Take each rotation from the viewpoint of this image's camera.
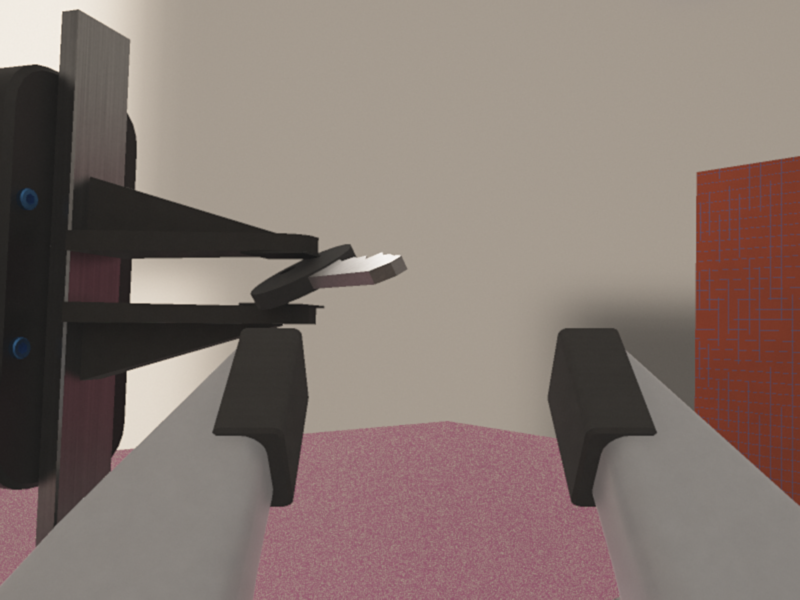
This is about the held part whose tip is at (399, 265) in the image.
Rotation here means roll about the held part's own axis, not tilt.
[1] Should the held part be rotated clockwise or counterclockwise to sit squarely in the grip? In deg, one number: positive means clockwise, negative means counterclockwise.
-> 30.9
